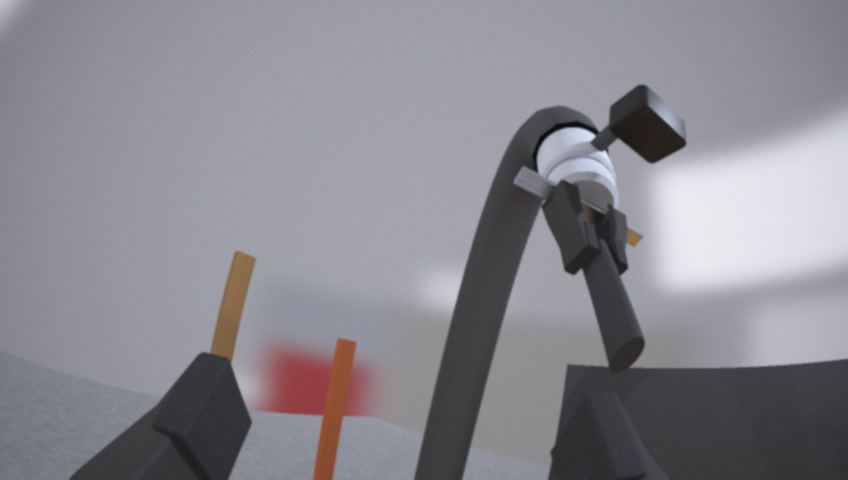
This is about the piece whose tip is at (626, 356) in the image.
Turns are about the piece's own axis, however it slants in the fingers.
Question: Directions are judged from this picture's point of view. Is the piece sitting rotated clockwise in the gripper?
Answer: no
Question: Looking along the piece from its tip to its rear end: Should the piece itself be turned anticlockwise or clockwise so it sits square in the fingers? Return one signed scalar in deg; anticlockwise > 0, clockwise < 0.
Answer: -17
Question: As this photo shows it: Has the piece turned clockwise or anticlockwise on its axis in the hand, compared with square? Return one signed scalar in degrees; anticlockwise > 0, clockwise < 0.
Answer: 17
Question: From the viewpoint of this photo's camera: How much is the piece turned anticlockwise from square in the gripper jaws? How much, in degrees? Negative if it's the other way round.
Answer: 17
